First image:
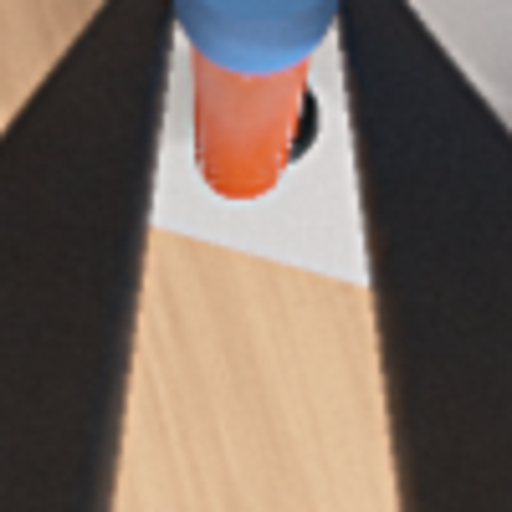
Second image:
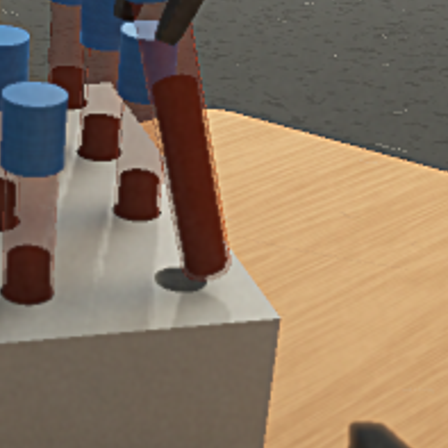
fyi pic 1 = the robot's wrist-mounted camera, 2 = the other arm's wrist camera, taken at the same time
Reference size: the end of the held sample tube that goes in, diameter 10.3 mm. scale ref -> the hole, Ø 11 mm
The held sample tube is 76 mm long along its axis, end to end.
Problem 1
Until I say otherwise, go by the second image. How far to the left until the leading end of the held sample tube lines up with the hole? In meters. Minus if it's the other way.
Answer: 0.0052
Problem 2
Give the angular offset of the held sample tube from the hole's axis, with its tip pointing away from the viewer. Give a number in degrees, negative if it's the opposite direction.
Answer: 6
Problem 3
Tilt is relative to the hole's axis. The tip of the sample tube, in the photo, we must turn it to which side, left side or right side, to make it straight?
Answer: left
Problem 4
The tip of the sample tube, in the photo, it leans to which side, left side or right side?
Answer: right
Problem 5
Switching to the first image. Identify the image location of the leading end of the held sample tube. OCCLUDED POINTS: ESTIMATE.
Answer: (241, 155)
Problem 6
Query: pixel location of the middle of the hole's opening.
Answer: (272, 118)
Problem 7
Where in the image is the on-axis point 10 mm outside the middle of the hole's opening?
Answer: (270, 121)
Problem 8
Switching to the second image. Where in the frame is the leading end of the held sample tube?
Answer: (207, 268)
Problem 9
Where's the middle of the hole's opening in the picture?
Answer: (180, 279)
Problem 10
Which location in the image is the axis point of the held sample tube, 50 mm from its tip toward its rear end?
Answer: (167, 48)
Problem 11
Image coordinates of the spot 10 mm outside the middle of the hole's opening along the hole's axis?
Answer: (184, 236)
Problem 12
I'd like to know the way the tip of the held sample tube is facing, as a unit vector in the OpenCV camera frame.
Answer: [0.18, 0.82, 0.54]
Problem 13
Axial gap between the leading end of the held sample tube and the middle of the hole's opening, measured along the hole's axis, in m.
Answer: 0.0033 m
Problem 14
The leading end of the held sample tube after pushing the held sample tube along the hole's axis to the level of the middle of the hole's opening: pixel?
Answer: (205, 282)
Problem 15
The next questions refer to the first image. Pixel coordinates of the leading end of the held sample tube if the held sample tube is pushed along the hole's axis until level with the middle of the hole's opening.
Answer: (242, 153)
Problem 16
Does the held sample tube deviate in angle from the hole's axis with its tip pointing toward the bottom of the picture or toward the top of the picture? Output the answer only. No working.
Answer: Down
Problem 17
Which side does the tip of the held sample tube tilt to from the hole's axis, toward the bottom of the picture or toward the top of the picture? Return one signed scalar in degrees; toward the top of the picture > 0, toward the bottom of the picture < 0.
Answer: -14
